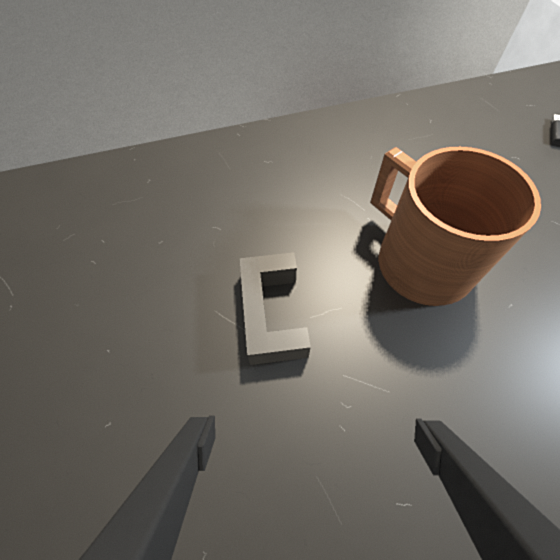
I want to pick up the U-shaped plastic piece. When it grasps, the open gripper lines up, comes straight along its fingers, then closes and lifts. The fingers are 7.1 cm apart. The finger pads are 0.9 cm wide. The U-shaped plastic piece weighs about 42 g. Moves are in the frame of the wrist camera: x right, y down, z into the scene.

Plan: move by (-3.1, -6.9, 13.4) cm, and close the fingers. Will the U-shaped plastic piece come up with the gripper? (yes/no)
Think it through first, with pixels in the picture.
Open fingertips: (206, 257) and (302, 257)
Their height above the table: 3.9 cm
Way in: clear.
Between the pads: nothing. They close 1.7 cm short of it.
Answer: no
